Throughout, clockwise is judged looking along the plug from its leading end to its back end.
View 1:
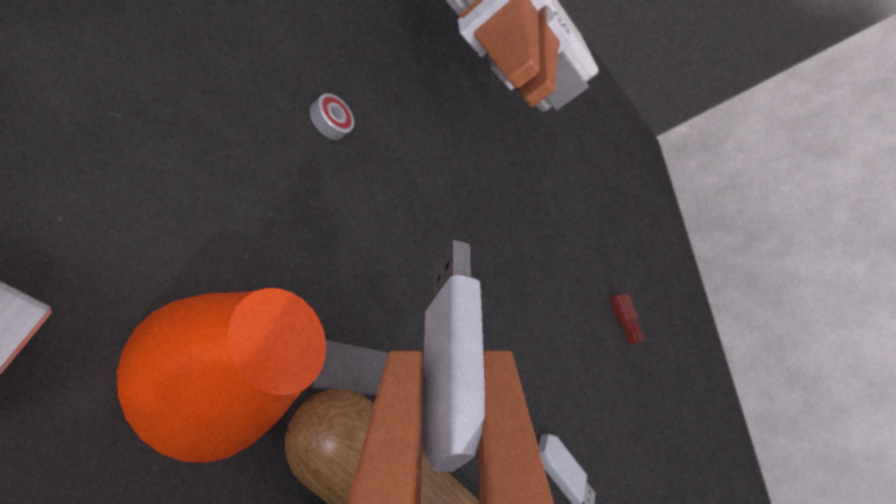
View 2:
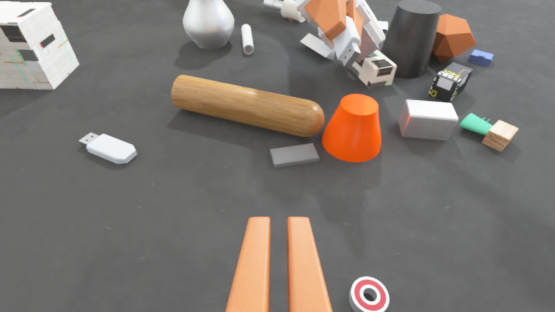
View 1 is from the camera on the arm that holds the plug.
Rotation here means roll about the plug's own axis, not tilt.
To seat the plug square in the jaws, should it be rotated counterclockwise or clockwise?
Clockwise
